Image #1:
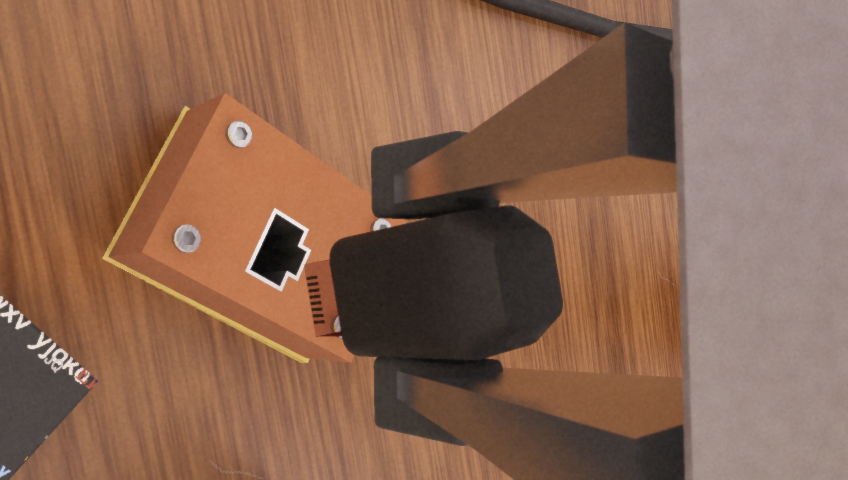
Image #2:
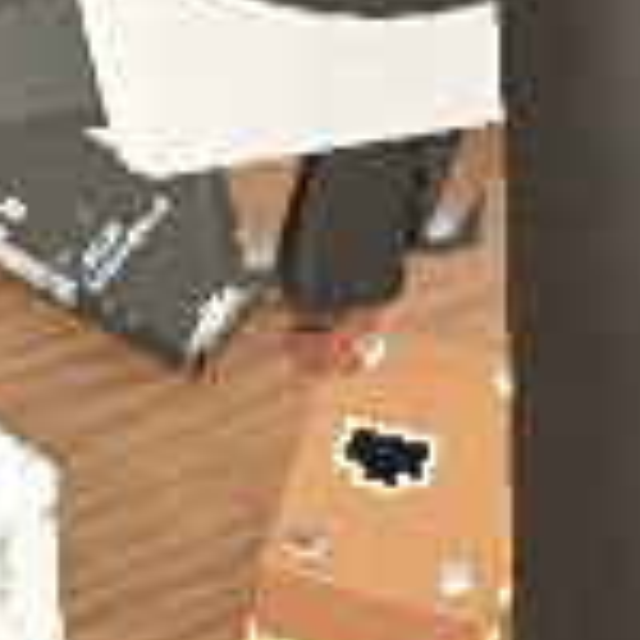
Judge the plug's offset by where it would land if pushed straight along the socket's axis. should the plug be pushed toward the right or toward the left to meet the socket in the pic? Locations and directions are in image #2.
toward the right

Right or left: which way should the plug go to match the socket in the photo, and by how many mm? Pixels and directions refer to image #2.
Right, 9.5 mm

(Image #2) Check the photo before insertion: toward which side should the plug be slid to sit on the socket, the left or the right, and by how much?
The right, 9.5 mm

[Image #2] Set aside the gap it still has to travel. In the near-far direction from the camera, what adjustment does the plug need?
Move it nearer the camera.

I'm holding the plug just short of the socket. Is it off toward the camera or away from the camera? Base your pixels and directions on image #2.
It's off away from the camera.

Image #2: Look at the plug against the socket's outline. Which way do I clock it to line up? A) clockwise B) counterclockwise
A

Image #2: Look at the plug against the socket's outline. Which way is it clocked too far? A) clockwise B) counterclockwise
B

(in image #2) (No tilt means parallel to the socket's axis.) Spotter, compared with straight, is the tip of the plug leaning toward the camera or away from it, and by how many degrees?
Toward the camera, 5°

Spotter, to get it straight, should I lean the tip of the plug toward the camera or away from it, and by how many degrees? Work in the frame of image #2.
Away from the camera, 5°
